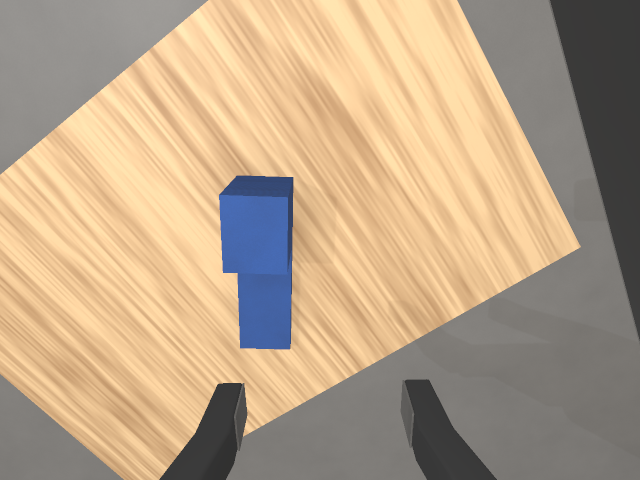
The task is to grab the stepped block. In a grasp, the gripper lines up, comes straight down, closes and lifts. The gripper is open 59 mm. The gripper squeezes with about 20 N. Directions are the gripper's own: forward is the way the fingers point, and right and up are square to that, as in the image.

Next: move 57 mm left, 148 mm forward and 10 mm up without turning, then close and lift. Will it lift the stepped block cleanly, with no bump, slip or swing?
No.

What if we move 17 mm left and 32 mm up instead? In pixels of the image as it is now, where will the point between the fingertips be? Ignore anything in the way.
(273, 326)

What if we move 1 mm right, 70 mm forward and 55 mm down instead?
(325, 389)
